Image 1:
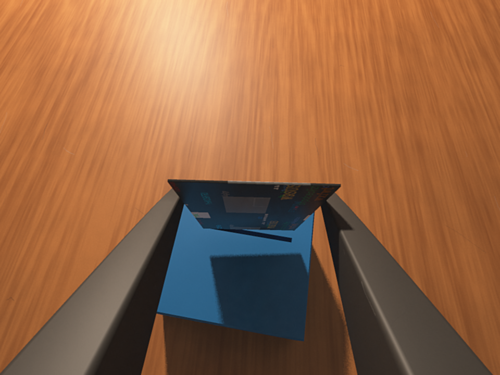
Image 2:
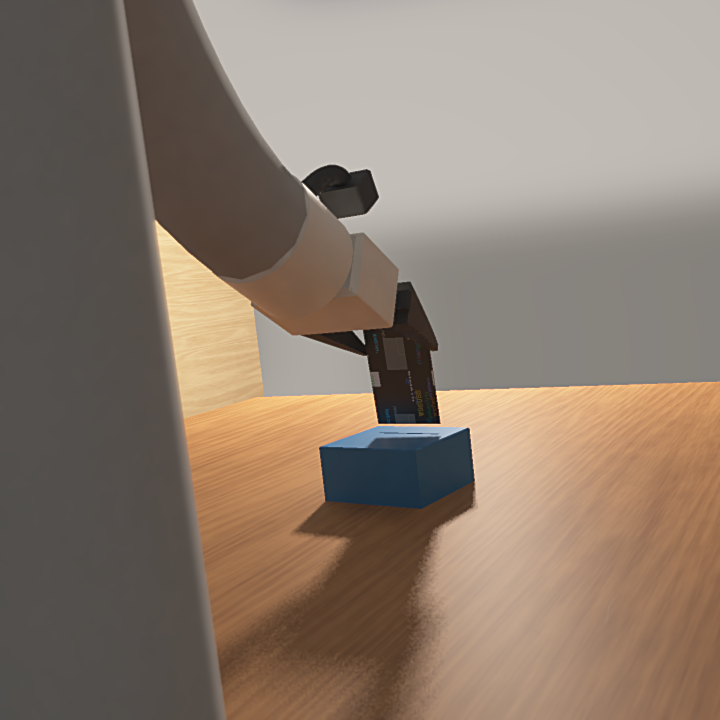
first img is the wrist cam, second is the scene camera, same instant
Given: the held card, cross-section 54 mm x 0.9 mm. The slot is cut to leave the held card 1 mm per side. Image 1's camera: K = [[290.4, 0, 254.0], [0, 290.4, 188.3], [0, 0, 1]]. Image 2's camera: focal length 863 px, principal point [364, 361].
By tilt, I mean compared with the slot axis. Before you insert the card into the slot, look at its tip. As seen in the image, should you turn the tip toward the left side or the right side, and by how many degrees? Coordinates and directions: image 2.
The left side, 2.5 degrees

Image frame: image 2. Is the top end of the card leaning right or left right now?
Left

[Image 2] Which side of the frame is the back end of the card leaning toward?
Left

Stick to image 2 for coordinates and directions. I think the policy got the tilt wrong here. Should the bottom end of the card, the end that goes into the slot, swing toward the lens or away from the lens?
toward

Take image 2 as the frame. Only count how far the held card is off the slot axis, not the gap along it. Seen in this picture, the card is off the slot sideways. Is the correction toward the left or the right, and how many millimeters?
Toward the left, 1.2 mm

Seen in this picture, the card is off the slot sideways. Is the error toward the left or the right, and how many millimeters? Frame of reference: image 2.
Toward the right, 1.2 mm

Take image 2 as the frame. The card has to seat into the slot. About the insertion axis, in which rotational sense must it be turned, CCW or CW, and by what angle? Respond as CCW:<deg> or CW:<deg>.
CW:9.0

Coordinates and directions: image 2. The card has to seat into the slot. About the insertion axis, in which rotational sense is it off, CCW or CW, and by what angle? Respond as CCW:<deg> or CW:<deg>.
CCW:9.0
